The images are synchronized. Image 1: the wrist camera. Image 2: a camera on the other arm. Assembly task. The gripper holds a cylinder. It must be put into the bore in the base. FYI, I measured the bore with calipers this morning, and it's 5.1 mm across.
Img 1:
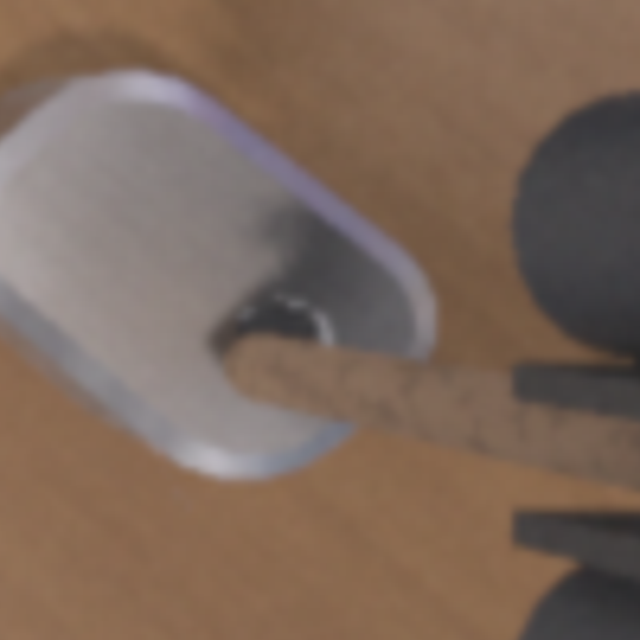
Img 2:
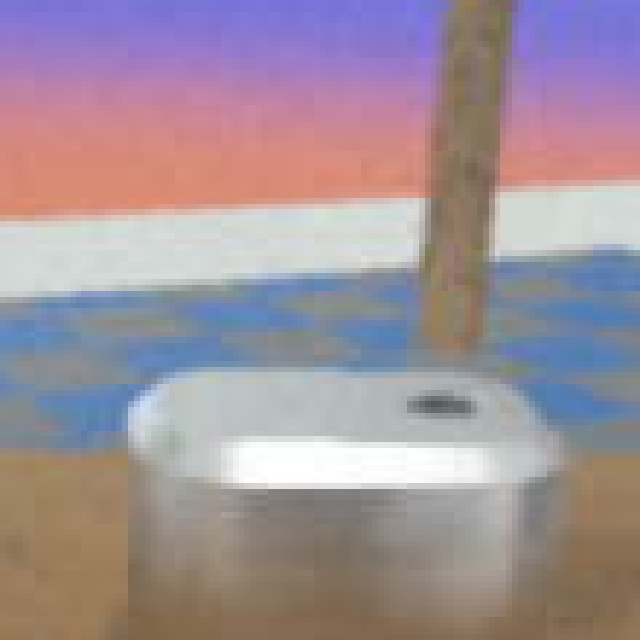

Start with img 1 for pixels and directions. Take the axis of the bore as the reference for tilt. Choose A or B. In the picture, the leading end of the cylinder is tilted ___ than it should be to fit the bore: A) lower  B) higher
A

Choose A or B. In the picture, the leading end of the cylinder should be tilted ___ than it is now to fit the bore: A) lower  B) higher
B

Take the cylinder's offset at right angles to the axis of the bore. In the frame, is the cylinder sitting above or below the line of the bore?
Below

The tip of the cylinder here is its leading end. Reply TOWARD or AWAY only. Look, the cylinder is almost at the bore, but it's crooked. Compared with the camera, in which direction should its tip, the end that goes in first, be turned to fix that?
AWAY

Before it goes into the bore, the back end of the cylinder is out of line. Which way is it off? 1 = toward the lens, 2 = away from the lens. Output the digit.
2

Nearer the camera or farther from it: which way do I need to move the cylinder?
Farther from it.

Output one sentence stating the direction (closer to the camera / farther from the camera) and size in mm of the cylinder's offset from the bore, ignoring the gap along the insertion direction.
The cylinder is 2.0 mm closer to the camera.

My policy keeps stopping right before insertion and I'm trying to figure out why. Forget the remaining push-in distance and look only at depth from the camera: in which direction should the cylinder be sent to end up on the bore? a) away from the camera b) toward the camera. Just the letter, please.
a
